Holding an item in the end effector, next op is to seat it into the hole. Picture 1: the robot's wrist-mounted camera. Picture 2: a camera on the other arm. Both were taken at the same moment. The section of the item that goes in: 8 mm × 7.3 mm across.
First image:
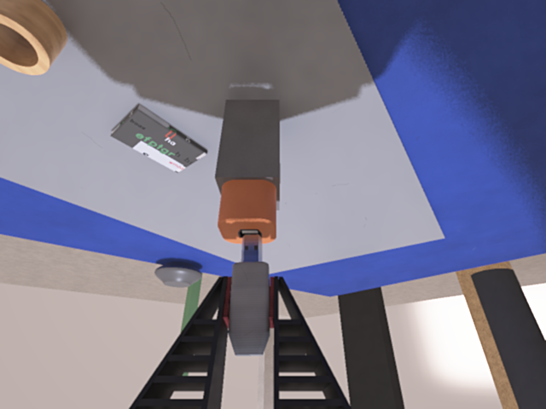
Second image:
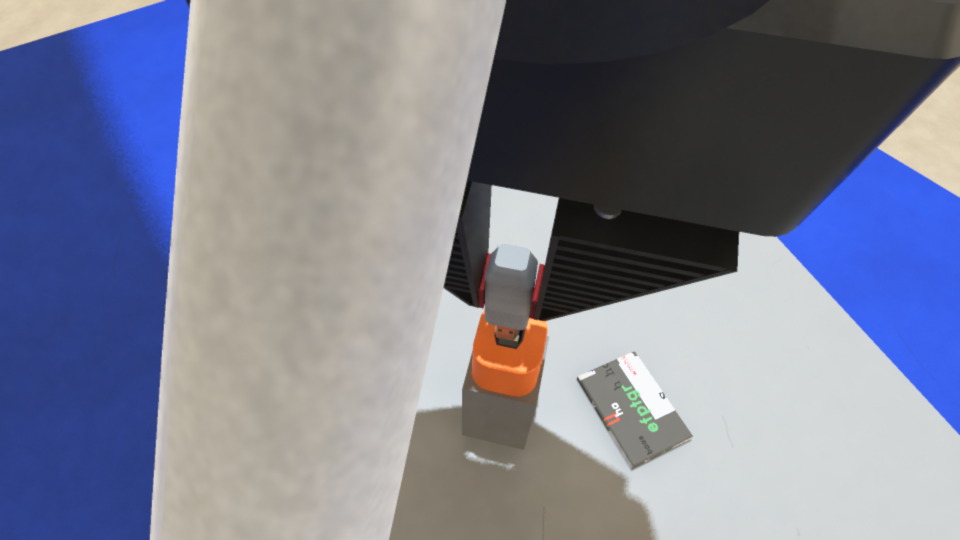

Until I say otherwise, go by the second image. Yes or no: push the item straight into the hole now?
No. Tilt the item's tail end 2.0° further from the camera, pivoting on its tip. Move the item 0.9 mm to the right and 1.0 mm nearer to the camera. Then slide it straight in.
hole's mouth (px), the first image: (249, 233)
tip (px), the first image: (252, 238)
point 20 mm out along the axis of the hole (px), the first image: (247, 283)
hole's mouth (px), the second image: (509, 335)
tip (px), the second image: (507, 329)
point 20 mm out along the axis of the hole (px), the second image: (513, 302)
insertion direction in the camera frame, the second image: [-0.03, 0.58, 0.81]
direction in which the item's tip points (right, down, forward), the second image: [0.00, 0.56, 0.83]
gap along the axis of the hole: 1.6 mm
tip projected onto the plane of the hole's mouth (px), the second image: (506, 332)
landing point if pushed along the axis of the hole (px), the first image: (252, 234)
